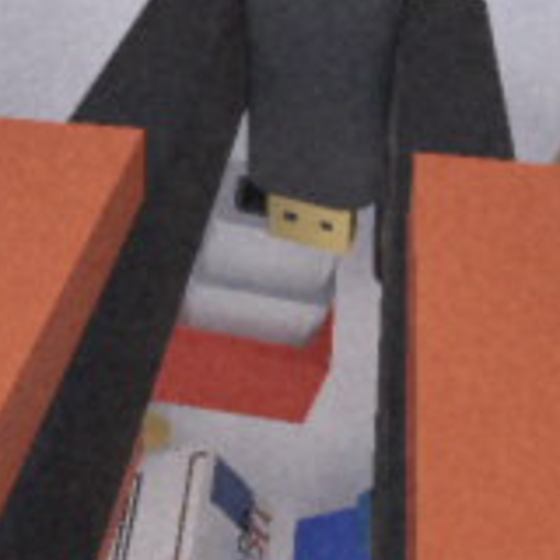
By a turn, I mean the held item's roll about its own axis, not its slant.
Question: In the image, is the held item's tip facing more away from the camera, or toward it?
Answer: away

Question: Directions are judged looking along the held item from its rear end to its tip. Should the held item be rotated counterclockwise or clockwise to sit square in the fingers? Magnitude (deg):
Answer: counterclockwise, 12°
